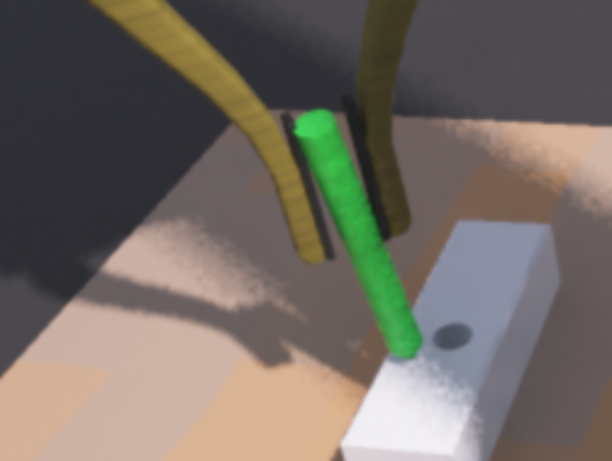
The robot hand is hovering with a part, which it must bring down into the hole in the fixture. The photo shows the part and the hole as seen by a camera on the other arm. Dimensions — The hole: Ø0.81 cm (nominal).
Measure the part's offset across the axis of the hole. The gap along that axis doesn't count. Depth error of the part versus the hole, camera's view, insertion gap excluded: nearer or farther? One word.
nearer

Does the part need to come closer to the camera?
No.

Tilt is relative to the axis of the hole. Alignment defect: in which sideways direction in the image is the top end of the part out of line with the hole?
Left

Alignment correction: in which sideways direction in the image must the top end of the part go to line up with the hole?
Right

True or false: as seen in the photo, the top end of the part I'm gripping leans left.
True

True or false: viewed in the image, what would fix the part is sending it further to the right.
True

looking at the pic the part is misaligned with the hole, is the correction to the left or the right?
to the right

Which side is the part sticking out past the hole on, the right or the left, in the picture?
left

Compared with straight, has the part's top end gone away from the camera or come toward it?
Toward

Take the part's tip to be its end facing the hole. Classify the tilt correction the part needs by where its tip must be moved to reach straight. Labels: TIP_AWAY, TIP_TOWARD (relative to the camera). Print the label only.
TIP_TOWARD
